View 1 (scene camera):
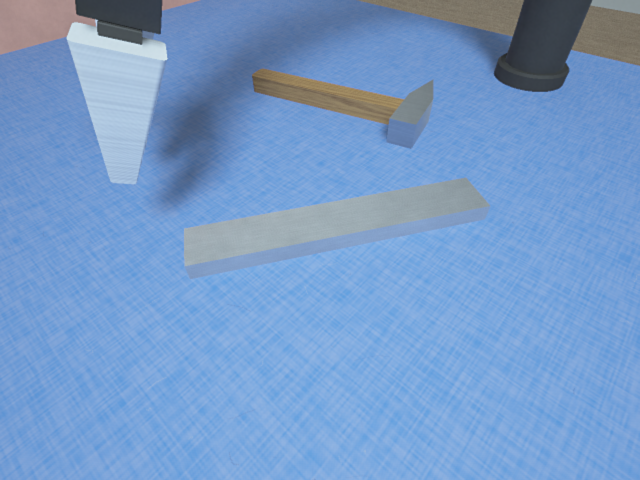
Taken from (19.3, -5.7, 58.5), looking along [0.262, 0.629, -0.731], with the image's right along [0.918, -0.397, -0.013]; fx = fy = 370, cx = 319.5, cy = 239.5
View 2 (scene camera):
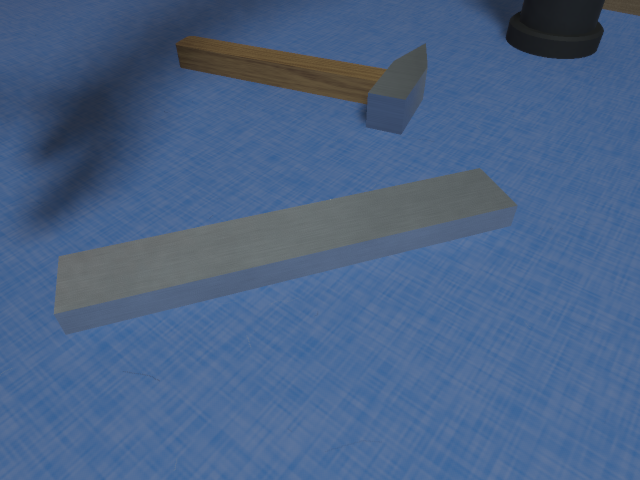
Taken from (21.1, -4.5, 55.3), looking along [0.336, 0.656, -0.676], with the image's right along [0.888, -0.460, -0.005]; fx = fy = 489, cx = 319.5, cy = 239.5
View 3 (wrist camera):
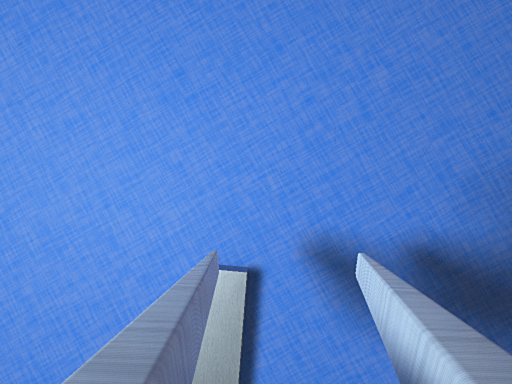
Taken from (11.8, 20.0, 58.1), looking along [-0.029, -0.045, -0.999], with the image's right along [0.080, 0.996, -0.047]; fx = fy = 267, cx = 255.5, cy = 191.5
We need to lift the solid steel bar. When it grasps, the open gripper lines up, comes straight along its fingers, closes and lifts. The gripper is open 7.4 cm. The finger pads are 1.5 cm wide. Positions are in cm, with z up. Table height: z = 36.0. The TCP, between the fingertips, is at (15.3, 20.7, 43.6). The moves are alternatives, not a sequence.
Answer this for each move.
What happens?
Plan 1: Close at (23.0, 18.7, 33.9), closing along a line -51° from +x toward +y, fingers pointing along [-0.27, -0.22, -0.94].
A finger hits the solid steel bar on the way in.
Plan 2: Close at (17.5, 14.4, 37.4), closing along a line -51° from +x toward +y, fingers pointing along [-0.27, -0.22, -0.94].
It slips out of the fingers as they lift.
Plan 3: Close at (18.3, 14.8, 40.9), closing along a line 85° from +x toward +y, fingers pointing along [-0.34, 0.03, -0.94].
The fingers miss it, and close on air.
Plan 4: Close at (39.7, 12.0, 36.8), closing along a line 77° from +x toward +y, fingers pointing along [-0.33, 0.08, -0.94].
It swings in the fingers, since they grip too far from its center of mass.
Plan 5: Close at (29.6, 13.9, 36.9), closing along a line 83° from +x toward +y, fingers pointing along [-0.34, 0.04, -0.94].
It's held firmly, and lifts cleanly.
